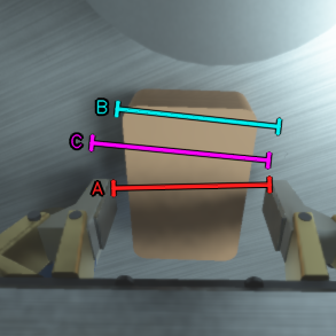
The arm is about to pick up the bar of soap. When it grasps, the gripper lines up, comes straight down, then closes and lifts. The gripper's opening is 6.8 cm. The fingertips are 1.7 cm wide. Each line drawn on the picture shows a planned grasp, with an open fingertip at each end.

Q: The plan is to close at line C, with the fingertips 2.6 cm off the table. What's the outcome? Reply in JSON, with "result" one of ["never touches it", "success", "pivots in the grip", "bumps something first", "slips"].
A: {"result": "never touches it"}
